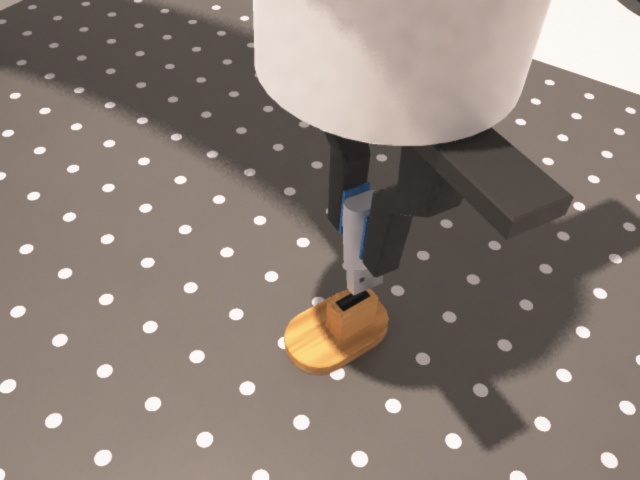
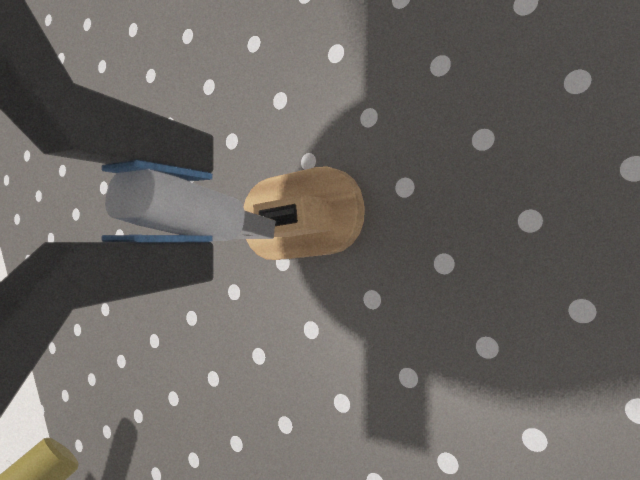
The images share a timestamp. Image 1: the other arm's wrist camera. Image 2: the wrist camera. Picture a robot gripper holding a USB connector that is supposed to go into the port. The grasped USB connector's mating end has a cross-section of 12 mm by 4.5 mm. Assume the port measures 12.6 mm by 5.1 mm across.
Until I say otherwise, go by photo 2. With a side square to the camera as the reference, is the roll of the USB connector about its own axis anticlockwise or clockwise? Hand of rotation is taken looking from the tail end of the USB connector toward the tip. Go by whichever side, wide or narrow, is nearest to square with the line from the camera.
anticlockwise

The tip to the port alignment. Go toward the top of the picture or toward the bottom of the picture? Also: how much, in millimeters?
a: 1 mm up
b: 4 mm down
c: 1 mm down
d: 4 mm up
d

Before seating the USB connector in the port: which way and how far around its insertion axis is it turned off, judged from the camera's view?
clockwise 6.5°

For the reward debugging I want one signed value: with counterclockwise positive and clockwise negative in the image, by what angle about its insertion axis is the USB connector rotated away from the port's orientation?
-6.5°

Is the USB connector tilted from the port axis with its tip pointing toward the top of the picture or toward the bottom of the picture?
down

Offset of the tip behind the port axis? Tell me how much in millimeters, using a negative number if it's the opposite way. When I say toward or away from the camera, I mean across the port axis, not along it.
-2
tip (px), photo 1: (365, 285)
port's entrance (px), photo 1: (353, 299)
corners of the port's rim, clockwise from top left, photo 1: (334, 302), (362, 286), (371, 295), (343, 311)
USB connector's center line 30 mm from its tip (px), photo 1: (365, 215)
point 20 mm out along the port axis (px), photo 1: (357, 262)
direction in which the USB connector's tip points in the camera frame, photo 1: [0.04, 0.78, 0.63]
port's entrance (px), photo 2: (277, 216)
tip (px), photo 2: (255, 230)
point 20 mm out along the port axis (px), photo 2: (224, 212)
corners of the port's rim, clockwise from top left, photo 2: (258, 210), (296, 203), (298, 222), (259, 228)
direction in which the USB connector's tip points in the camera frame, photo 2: [0.51, 0.16, 0.84]
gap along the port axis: 11 mm
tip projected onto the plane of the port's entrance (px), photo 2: (282, 230)
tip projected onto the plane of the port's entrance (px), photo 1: (362, 305)

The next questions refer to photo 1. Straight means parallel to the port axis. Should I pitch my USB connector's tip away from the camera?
Yes.

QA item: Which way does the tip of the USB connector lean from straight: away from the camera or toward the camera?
The tip leans 7.7° toward the camera.
